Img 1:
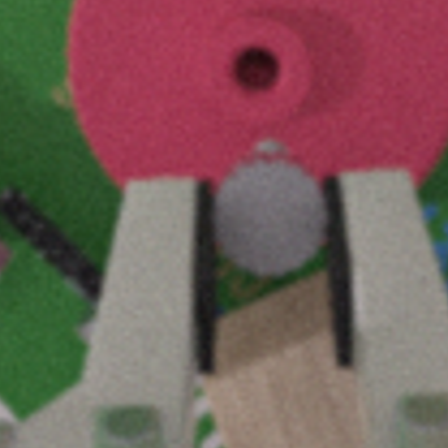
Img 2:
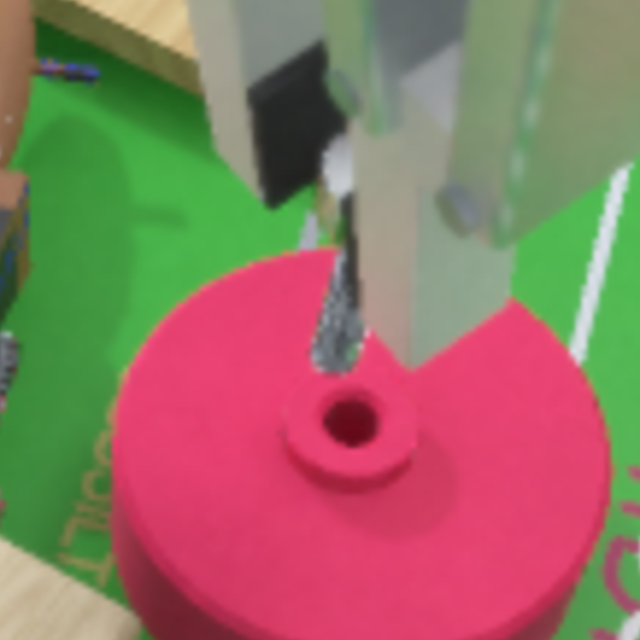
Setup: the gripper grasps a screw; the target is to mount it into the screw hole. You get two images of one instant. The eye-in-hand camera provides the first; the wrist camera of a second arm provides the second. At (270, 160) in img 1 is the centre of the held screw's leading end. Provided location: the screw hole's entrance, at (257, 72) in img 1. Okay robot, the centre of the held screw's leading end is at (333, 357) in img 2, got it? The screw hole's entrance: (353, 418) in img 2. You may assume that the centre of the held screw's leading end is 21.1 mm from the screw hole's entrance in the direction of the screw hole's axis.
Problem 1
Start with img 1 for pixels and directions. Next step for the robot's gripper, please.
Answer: Swing the screw's tail end 5° away from the camera, pivoting on its leading end. Shift the screw 2.2 mm left and 7.3 mm towards the camera. Then slide it straight in.
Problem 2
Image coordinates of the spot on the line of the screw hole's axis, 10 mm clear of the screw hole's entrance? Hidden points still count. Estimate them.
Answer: (257, 89)
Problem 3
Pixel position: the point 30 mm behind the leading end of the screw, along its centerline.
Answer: (269, 215)
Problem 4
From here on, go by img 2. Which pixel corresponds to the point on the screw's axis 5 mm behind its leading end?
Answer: (341, 331)
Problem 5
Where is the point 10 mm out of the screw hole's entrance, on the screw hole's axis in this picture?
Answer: (362, 373)
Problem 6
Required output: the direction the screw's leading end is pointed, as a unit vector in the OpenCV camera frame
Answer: [-0.12, 0.48, 0.87]
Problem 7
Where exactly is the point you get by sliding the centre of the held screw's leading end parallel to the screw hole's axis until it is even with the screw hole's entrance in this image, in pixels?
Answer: (314, 454)
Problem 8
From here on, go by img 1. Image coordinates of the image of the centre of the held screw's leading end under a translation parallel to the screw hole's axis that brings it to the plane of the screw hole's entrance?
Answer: (270, 117)
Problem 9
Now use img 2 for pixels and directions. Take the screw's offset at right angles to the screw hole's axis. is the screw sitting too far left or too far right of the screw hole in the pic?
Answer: too far left
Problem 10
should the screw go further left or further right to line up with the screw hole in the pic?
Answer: further right
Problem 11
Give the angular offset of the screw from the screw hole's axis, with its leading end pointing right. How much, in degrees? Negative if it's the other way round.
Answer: -4
